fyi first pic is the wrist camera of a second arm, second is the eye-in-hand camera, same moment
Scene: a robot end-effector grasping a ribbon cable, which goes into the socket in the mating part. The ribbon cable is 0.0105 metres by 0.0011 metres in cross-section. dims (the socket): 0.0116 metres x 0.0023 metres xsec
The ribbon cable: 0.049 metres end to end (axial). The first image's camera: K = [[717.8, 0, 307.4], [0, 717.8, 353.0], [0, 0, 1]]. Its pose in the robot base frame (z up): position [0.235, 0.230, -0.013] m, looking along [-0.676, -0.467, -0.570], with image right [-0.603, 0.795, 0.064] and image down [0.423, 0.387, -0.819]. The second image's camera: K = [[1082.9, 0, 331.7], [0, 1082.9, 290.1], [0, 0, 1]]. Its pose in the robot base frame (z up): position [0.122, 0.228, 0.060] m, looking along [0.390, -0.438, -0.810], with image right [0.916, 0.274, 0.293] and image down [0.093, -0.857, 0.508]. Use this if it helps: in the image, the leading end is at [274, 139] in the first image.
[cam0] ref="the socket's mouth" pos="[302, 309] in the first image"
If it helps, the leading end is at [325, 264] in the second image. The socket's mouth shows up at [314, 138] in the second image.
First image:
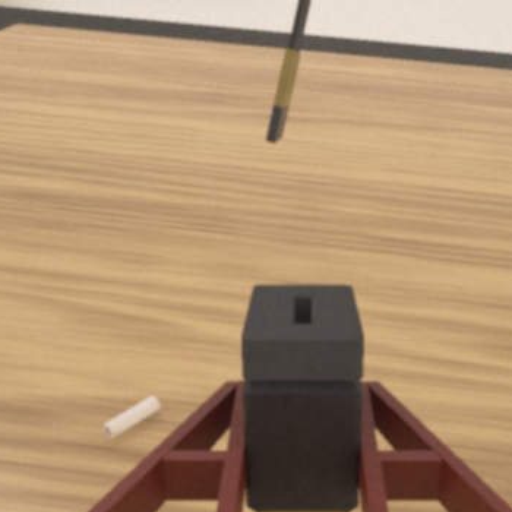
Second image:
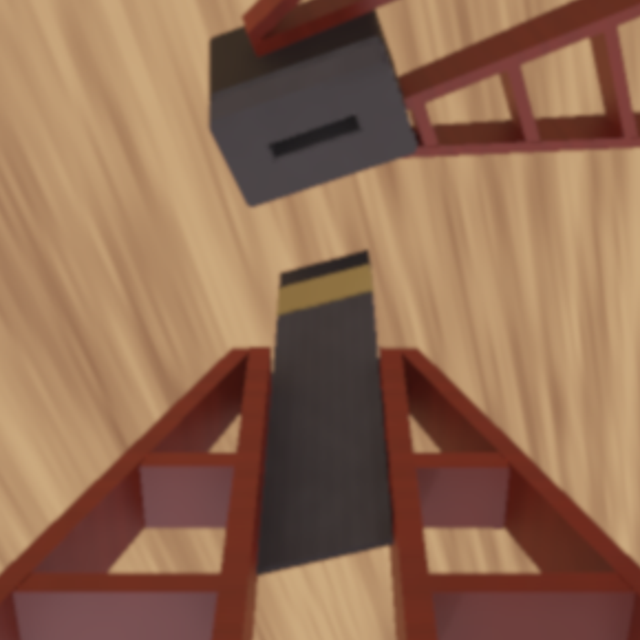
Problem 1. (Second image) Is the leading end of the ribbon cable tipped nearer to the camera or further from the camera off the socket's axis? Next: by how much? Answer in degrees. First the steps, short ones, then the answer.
If it were straight, the ribbon cable would be seen about 39° from end-on
It's seen about 26° from end-on
Its rear end leans 39 - 26 = 13° nearer to the camera, so its leading end points further from the camera
So: Further, 13 deg

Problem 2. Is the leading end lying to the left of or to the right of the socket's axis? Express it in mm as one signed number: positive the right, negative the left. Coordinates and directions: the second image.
-0.8

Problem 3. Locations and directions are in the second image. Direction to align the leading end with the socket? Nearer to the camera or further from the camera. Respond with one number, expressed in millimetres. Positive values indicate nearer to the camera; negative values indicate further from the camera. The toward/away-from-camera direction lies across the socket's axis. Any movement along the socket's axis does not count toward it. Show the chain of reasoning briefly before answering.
The second image: leading end at [325, 264], socket at [314, 138]
The first image: leading end at [274, 139], socket at [302, 309]
Let g be the gap along the axis, d the offset away from the second image's camera, and s the offset to the right in the second image
s ≈ -0.8 mm
In the second image it looks 14.3 mm out along the axis: 0.53 g + 0.85 d = 14.3
In the first image it looks 20.3 mm out along the axis: 0.95 g + 0.07 d - 0.29 s = 20.3
Solving: g = 20.8 mm, d = 3.8 mm
So: 3.8

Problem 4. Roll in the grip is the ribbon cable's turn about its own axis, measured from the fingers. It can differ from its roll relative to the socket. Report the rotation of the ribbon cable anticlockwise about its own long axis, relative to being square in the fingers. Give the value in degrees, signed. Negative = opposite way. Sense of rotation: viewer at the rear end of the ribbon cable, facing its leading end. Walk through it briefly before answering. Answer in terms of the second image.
Across its leading end, its midline runs from [281, 276] to [369, 253]
Square in the fingers, that would run from [279, 264] to [371, 265]
So it's rolled about 17° anticlockwise
So: 17

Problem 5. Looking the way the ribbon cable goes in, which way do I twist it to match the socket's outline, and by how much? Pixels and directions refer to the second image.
Counterclockwise, 3°

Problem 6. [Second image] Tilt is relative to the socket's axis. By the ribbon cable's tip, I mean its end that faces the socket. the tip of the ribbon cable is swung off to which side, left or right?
right
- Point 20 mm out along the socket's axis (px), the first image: [303, 147]
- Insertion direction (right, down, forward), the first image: [0.00, 0.93, 0.36]
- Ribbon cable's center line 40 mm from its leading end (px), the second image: [324, 481]
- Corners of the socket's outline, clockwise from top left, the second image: [268, 145], [355, 115], [361, 130], [274, 159]
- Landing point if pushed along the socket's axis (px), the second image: [311, 163]
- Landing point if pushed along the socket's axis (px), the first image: [276, 305]
